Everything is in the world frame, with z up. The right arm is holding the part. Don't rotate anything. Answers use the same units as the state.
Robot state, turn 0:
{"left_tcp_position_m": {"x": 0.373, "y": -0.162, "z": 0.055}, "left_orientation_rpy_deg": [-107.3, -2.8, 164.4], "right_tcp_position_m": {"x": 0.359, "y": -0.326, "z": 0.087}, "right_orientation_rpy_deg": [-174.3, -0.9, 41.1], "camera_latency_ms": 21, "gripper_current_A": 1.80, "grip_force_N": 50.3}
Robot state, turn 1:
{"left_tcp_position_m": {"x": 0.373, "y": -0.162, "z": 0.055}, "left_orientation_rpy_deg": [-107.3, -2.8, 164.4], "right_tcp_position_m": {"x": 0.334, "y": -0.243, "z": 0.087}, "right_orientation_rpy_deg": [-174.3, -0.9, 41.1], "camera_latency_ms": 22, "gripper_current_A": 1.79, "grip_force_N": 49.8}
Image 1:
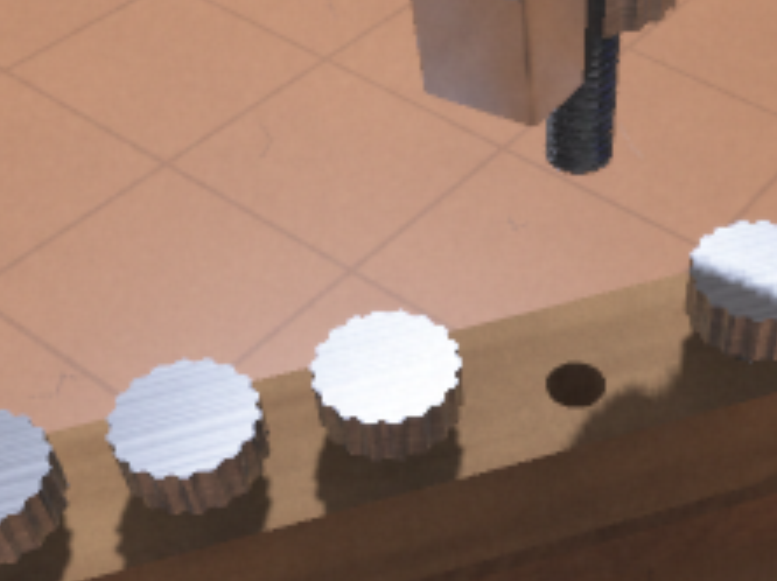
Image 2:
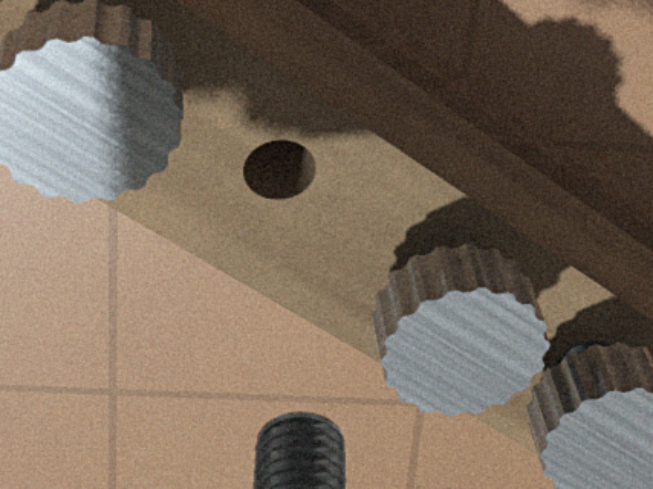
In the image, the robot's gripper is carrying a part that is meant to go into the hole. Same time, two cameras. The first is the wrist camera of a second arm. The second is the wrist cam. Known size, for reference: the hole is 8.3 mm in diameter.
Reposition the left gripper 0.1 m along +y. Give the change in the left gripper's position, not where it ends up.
{"x": 0.000, "y": 0.100, "z": 0.000}
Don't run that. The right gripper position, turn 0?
{"x": 0.359, "y": -0.326, "z": 0.087}
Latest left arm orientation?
[-107.3, -2.8, 164.4]
